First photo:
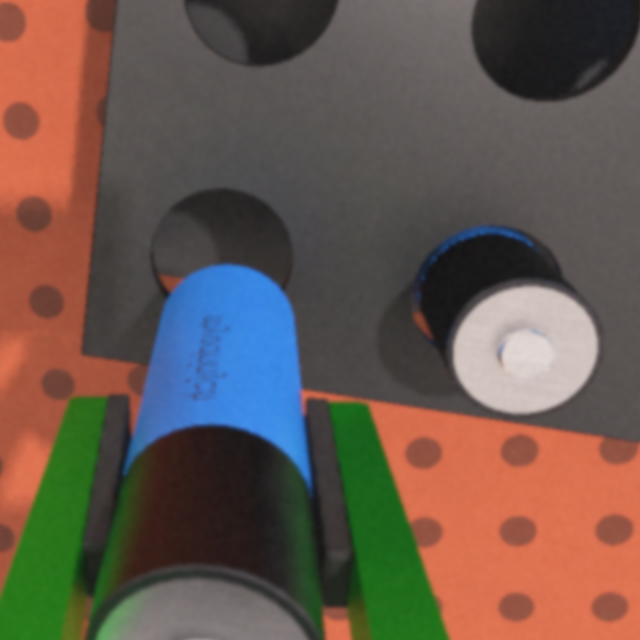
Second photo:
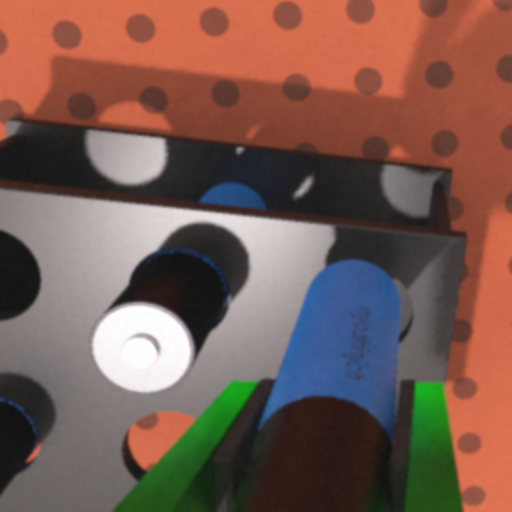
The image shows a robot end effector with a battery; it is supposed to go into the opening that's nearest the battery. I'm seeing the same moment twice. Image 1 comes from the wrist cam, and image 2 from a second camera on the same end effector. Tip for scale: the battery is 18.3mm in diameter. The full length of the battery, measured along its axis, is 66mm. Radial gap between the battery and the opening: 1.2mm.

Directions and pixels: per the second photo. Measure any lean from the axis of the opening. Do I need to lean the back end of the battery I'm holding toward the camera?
No.

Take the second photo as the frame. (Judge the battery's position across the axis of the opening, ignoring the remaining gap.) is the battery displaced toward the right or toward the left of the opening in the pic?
toward the left

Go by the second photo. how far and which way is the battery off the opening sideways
2.4 mm left

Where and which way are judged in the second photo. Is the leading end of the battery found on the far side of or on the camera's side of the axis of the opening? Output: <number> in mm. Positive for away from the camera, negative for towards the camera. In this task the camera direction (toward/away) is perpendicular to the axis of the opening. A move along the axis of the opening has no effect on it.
-6.9

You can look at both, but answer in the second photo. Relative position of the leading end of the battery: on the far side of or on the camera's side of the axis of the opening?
camera's side

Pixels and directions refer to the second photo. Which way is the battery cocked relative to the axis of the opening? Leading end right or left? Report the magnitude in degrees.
1° right
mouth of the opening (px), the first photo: (221, 258)
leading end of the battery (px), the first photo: (227, 326)
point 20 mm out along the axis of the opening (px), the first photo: (213, 303)
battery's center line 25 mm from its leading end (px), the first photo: (221, 412)
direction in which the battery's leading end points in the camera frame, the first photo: [0.13, -0.35, 0.93]
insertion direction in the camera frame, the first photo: [0.14, -0.31, 0.94]
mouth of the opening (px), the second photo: (363, 313)
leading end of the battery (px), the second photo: (353, 303)
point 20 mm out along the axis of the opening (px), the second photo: (357, 369)
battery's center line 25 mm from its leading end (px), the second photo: (338, 376)
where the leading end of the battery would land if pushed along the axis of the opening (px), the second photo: (356, 282)
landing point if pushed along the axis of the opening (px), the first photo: (229, 304)
